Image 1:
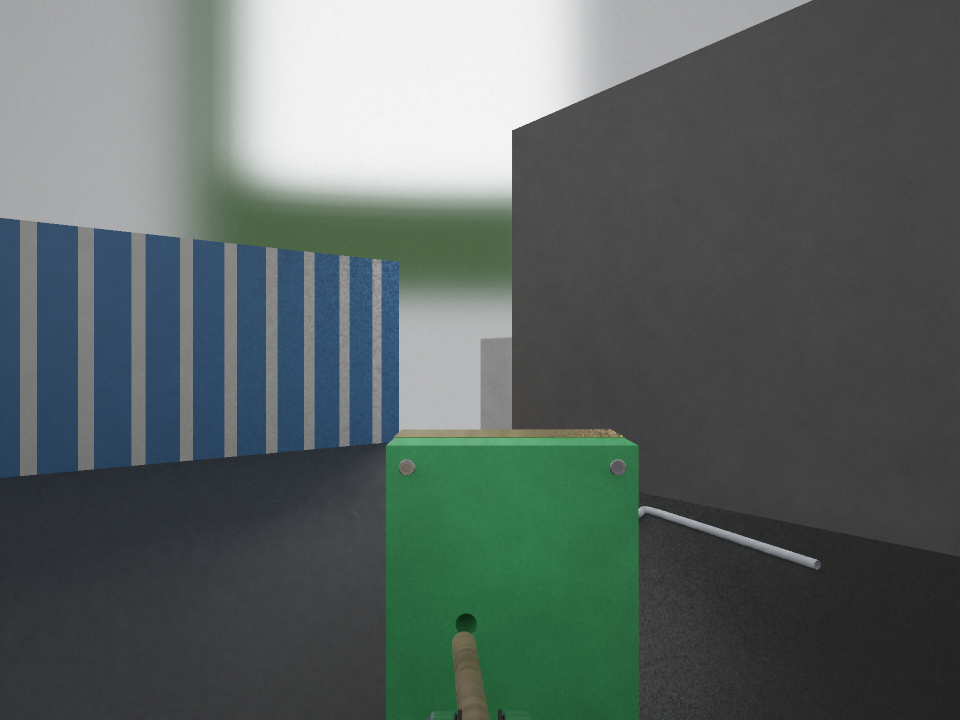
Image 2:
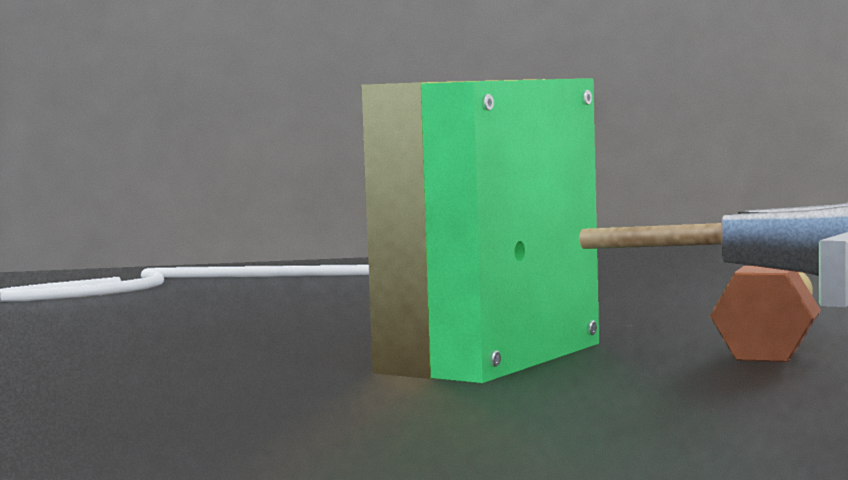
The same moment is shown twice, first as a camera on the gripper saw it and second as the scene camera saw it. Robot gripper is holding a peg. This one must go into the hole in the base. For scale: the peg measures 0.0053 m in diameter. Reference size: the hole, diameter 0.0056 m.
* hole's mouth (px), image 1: (466, 624)
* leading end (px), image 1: (463, 643)
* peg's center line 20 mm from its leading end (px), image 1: (469, 683)
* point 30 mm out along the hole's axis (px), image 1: (463, 683)
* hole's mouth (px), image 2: (519, 251)
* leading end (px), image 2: (583, 239)
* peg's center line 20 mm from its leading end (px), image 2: (655, 236)
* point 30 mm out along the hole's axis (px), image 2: (619, 254)
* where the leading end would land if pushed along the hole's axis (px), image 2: (519, 236)
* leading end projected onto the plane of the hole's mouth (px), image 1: (465, 609)
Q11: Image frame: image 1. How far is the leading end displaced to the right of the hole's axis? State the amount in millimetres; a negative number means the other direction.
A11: -0.4
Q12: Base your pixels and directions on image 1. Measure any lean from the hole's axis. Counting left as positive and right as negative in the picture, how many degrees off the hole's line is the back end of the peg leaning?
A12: -4°
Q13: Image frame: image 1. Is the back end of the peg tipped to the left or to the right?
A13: right
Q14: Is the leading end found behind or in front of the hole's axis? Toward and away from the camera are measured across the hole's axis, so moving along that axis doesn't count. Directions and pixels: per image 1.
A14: in front
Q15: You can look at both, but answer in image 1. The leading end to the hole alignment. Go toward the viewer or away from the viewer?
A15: away
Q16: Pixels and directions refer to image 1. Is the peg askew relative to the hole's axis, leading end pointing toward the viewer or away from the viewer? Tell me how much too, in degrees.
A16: away, 3°
